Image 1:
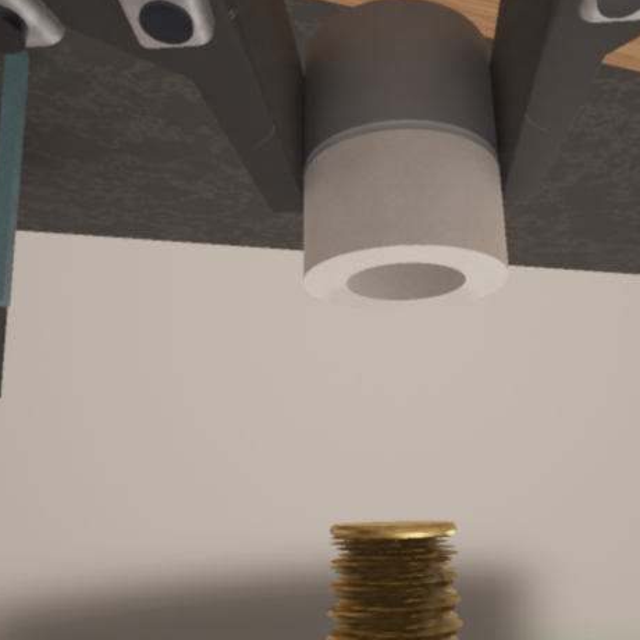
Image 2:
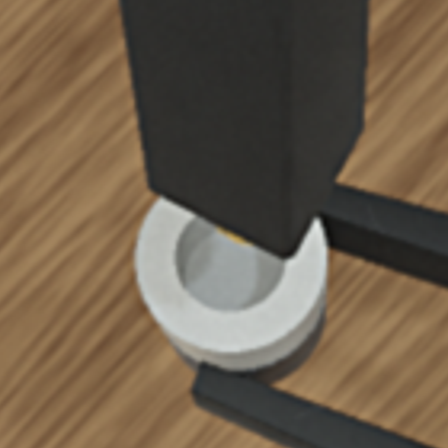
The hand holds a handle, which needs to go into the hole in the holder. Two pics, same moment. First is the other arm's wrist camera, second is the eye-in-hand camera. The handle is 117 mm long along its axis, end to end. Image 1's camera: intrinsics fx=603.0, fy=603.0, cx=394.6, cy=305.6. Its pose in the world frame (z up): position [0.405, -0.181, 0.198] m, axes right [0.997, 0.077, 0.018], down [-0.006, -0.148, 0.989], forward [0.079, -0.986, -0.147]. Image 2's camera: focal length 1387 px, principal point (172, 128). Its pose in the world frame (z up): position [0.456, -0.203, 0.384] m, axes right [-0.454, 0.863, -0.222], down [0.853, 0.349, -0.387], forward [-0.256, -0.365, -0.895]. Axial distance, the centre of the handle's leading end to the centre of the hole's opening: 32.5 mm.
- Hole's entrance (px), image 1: (405, 283)
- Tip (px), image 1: (392, 523)
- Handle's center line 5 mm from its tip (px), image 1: (393, 567)
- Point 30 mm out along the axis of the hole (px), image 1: (415, 499)
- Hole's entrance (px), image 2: (230, 256)
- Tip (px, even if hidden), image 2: (257, 190)
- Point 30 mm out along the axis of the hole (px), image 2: (214, 202)
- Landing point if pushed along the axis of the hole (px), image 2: (268, 250)
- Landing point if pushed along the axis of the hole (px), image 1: (384, 272)

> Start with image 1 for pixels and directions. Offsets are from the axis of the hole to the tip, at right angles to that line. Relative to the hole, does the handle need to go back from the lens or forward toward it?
Back from the lens, 5 mm.

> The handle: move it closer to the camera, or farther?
Farther

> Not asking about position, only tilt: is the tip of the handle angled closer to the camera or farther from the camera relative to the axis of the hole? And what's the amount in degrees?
2° farther

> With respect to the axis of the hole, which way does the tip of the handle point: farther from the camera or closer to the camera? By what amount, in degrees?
2° farther

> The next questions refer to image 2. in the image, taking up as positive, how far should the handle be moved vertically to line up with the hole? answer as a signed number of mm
-1 mm

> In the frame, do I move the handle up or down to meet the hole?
down
